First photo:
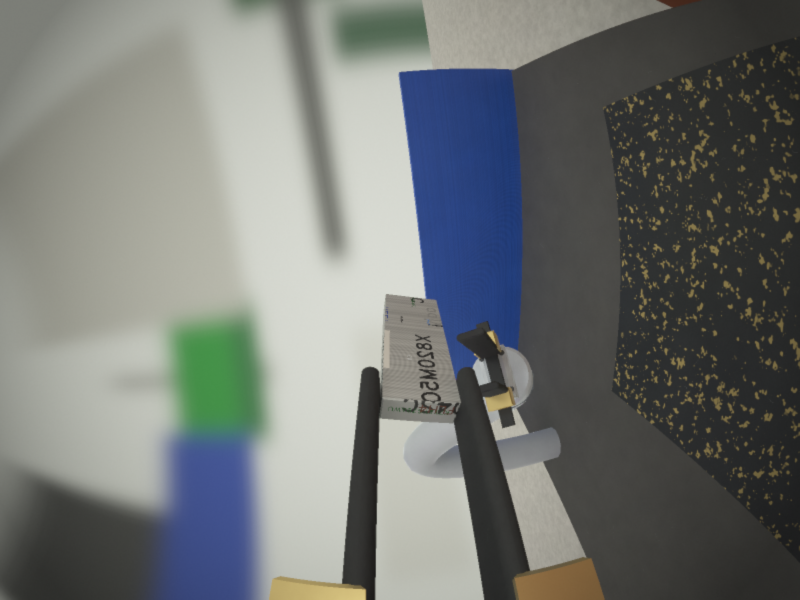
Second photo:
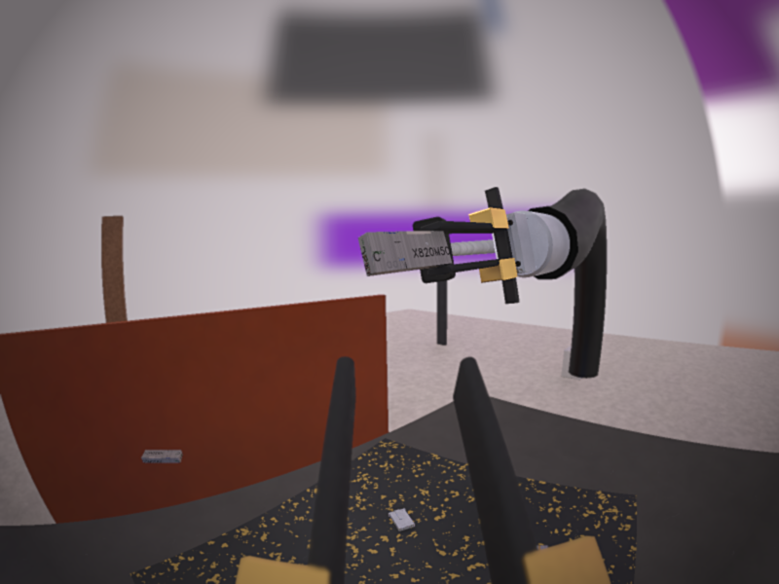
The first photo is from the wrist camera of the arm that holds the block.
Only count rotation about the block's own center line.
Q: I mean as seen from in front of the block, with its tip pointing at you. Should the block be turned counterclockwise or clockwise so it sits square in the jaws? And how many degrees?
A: 7 deg clockwise

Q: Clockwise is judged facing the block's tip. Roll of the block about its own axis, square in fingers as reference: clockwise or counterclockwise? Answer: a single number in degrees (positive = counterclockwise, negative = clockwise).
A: 7

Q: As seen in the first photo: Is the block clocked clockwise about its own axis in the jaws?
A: Yes
